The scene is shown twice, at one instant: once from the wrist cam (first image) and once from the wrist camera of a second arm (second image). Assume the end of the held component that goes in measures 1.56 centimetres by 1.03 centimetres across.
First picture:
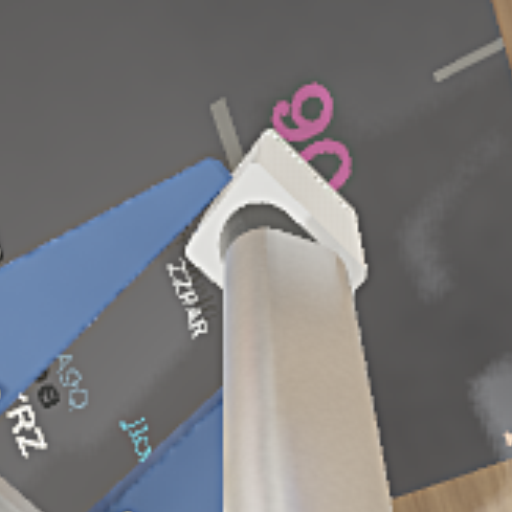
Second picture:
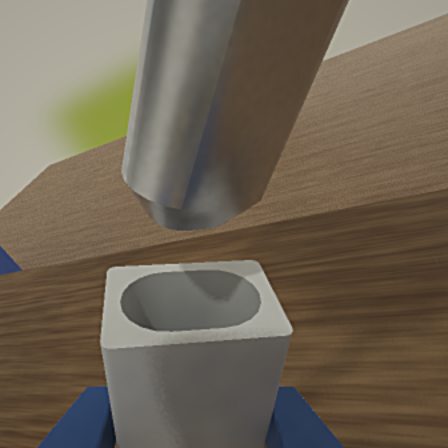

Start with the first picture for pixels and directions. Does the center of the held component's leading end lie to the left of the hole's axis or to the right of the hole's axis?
right

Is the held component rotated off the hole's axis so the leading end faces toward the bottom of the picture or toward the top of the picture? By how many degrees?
up, 15 degrees

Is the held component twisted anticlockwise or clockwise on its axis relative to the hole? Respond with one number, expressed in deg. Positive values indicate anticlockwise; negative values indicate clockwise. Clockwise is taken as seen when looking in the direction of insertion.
22

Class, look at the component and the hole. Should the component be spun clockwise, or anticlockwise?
clockwise

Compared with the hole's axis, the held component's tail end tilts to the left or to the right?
right

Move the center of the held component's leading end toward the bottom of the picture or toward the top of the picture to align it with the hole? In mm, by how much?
down, 2.3 mm

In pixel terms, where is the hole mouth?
(276, 263)

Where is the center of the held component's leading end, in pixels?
(285, 261)

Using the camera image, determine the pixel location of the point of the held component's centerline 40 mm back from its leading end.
(304, 464)

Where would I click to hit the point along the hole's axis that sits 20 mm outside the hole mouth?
(270, 301)

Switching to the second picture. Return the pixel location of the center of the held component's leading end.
(186, 212)

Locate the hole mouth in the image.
(191, 297)

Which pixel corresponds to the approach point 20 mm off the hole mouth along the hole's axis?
(196, 118)

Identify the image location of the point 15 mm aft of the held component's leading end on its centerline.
(230, 63)

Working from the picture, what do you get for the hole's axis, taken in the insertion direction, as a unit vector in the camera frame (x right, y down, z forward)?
[-0.02, 0.81, 0.58]

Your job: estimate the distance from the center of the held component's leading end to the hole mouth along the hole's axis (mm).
9.7 mm

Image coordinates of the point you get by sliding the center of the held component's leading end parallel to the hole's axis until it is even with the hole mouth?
(185, 284)

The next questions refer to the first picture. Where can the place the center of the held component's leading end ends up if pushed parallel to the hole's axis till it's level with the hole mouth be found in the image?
(287, 245)

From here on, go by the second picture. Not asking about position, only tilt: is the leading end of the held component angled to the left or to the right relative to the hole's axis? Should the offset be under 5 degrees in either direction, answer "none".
left
